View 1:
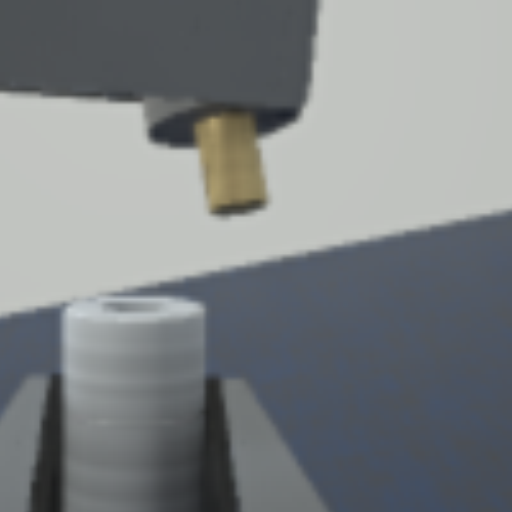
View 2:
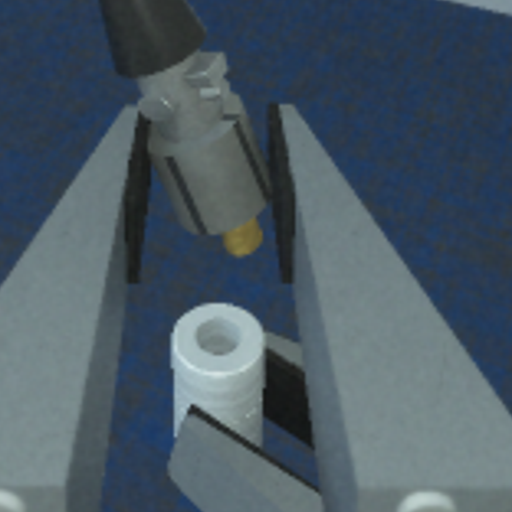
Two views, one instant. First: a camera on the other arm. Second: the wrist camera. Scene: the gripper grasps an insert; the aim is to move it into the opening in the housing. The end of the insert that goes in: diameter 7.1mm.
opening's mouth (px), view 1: (135, 306)
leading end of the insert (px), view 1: (239, 208)
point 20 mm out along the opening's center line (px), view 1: (136, 131)
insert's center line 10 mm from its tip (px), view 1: (225, 126)
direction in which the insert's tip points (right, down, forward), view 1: [0.14, 0.93, -0.35]
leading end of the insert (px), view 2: (244, 242)
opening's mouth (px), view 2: (218, 336)
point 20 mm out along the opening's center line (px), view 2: (218, 243)
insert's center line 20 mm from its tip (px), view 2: (206, 154)
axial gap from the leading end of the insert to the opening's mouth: 11.2 mm
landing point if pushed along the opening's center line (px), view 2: (244, 290)
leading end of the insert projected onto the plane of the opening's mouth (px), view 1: (238, 306)
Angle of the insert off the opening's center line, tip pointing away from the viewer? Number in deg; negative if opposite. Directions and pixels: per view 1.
-18
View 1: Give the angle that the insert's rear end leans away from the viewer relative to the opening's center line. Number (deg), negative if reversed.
18
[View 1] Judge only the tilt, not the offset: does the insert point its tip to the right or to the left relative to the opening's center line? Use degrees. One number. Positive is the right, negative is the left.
9
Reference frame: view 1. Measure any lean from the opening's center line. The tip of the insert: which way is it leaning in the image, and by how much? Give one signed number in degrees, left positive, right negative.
-9°
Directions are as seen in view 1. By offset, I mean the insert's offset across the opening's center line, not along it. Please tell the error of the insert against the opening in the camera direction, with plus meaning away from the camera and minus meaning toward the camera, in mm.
+1.1 mm
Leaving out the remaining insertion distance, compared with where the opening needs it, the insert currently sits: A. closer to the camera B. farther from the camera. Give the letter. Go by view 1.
B
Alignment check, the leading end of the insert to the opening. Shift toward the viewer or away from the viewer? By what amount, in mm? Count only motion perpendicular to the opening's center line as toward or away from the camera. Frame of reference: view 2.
10.9 mm toward
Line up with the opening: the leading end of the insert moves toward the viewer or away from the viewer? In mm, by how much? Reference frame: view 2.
10.9 mm toward
